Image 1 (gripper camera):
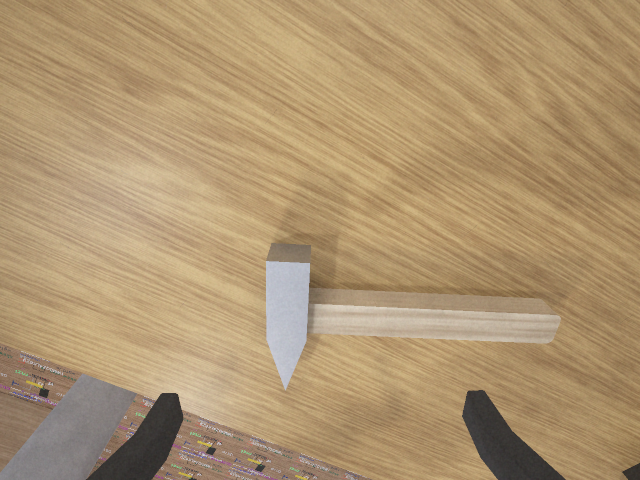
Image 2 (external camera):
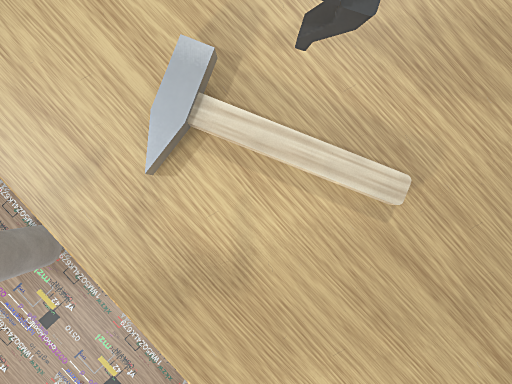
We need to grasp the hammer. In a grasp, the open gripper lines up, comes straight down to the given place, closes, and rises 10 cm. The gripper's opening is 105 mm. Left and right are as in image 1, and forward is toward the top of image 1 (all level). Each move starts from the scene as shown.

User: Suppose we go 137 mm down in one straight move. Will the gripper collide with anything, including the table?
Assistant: Yes

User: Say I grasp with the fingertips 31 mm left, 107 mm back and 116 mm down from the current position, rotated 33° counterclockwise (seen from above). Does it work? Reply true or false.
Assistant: false

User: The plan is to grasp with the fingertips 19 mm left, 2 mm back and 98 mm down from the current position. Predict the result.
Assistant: The fingers miss it, and close on air.
